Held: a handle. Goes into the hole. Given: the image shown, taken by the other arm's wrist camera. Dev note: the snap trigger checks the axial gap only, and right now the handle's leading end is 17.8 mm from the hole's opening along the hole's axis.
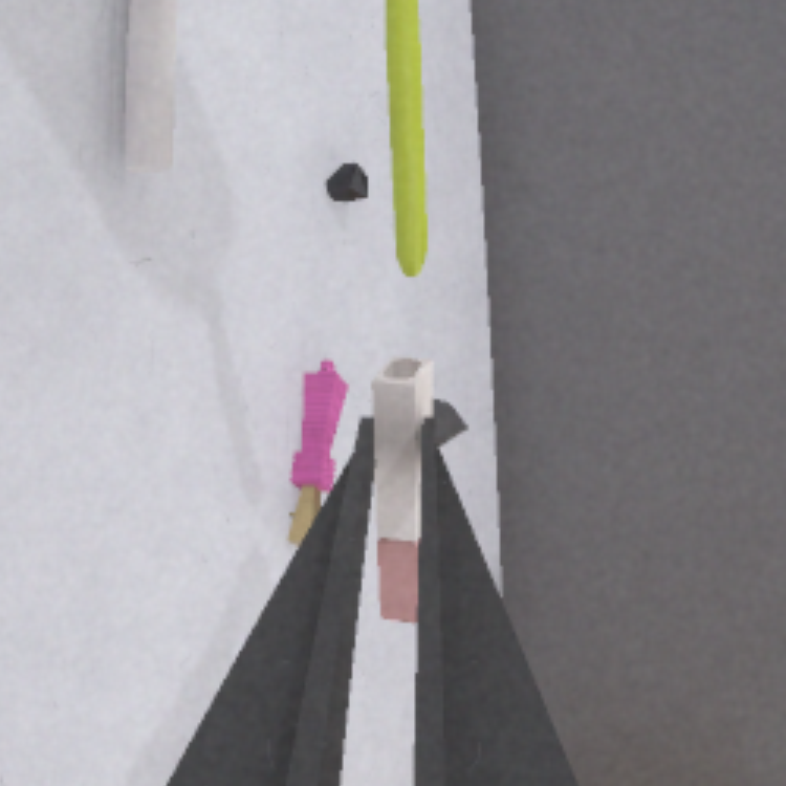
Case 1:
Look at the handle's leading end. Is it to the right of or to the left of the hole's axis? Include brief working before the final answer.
Leading end at (413, 271), hole at (402, 368)
Gap along the axis ≈ 17.8 mm
Pushed straight in, it lands at (413, 352)
Its miss has a component of 11.3 px to the right
Scale that way ≈ 4.84 px/mm
Offset = 11.3 / 4.84 = 2.3 mm
Answer: right
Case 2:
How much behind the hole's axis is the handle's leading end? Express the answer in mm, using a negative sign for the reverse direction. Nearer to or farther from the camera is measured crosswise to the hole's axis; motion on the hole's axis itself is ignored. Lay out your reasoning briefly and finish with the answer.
Leading end at (413, 271), hole at (402, 368)
Gap along the axis ≈ 17.8 mm
Pushed straight in, it lands at (413, 352)
Its miss has a component of 16.0 px away from the viewer
Scale that way ≈ 1.67 px/mm
Offset = 16.0 / 1.67 = 9.6 mm
Answer: 9.6
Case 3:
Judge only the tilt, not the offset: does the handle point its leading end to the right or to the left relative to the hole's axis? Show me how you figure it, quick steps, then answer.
Leading end at (413, 271)
50 mm back along its center line: (402, 25)
If it were straight, that would be at (412, 25)
The difference has a component of 10.1 px to the left
At about 5.29 px/mm, that's 10.1 / 5.29 = 1.9 mm
Its back end leans asin(1.9 / 50) = 2° that way, so its leading end points to the right
Answer: right
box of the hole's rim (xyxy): [383, 358, 421, 379]
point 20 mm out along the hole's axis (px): (401, 272)
